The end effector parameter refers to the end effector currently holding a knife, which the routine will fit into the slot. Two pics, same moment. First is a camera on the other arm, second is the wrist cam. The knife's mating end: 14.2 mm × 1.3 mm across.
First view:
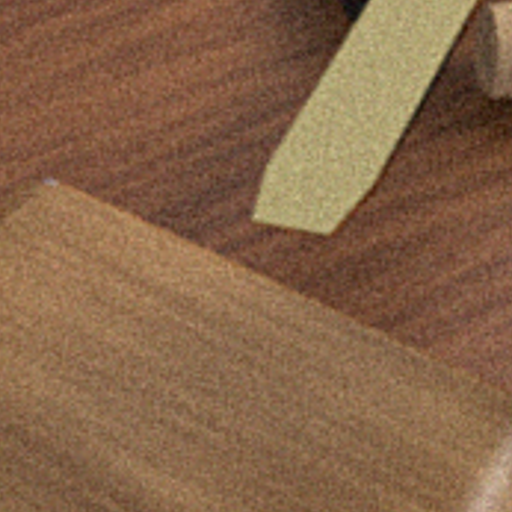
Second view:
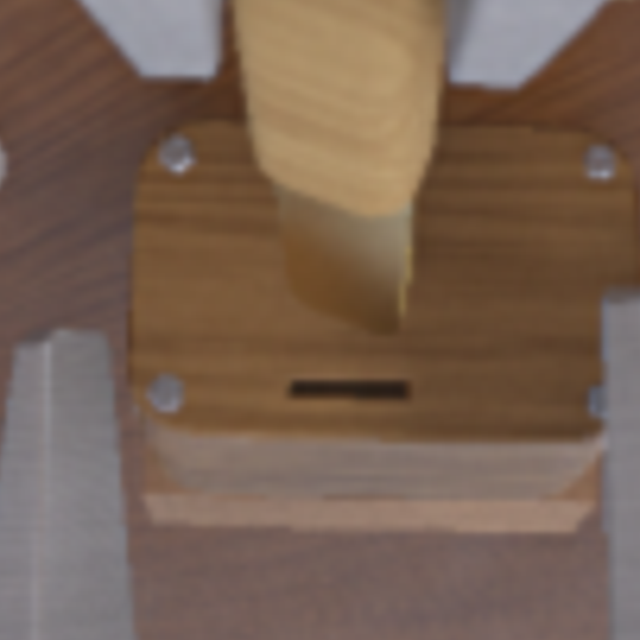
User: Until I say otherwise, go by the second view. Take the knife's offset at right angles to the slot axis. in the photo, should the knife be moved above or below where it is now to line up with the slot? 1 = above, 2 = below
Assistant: 2

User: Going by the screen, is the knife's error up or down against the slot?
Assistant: The error is up on the screen.

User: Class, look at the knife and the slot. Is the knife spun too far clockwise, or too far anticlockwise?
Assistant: clockwise

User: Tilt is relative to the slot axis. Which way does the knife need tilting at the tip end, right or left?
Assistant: Left

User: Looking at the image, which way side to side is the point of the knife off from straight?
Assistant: Right

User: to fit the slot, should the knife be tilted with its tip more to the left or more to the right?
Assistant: left

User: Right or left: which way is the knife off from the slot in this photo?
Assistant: It's off to the left.
